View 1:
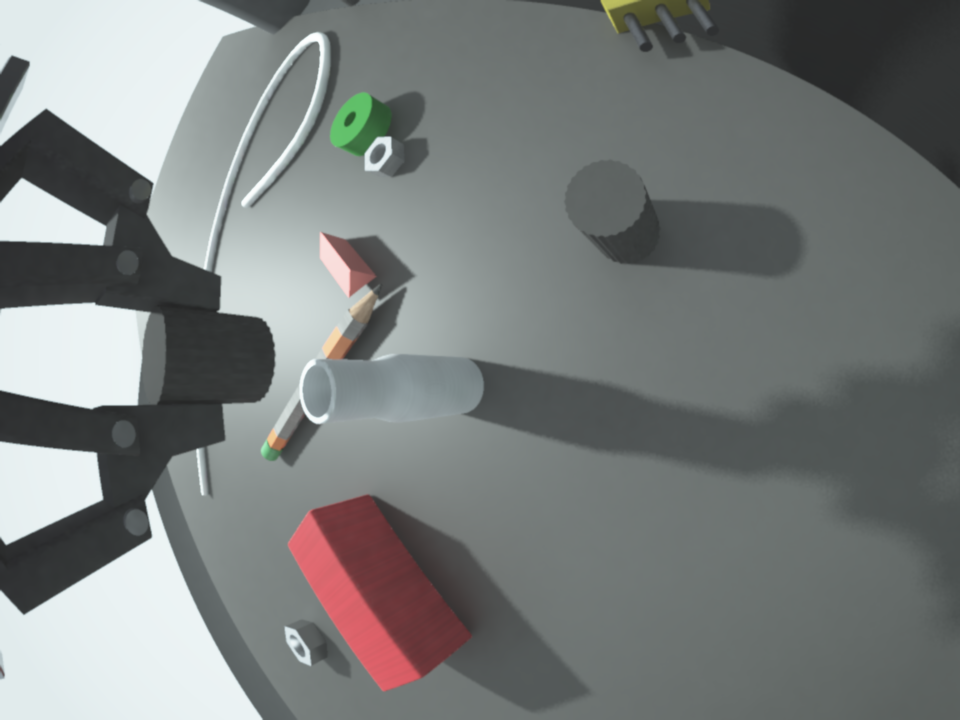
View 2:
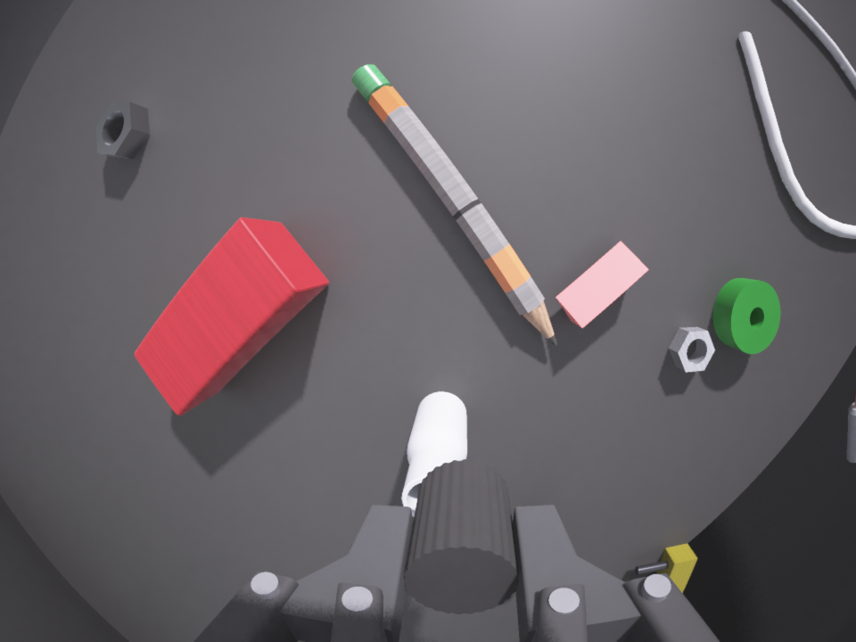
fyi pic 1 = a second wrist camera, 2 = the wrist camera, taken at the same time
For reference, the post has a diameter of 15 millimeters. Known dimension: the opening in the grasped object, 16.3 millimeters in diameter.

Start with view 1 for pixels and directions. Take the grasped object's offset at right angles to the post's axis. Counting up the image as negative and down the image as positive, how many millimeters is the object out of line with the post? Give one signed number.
-7.3 mm
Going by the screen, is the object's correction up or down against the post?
The correction is down on the screen.
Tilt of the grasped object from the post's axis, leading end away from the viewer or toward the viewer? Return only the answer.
Away
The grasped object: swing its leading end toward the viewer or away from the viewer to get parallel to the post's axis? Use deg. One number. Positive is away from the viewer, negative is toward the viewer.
-5
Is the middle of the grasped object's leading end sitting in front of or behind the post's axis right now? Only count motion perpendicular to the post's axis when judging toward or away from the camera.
Behind
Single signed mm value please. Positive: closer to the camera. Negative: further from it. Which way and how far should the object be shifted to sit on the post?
10.5
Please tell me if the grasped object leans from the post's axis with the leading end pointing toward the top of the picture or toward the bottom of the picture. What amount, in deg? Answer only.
0 deg
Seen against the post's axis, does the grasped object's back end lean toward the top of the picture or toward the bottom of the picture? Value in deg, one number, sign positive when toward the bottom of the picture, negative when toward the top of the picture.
0
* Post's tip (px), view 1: (315, 391)
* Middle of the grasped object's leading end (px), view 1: (253, 359)
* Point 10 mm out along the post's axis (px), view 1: (278, 392)
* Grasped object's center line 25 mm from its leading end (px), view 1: (154, 355)
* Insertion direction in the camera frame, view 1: [0.53, 0.02, 0.85]
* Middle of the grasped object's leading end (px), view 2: (463, 495)
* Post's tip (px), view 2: (430, 500)
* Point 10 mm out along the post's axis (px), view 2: (427, 524)
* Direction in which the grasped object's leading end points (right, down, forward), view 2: [0.09, -0.26, 0.96]
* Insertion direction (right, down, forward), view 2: [0.09, -0.19, 0.98]
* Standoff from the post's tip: 11.2 mm
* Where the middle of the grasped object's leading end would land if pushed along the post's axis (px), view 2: (463, 470)
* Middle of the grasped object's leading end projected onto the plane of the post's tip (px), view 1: (292, 360)
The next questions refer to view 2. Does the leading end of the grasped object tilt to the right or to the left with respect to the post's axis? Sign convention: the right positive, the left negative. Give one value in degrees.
0
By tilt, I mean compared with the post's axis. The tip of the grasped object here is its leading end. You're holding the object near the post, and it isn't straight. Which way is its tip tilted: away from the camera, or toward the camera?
toward
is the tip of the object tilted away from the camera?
no
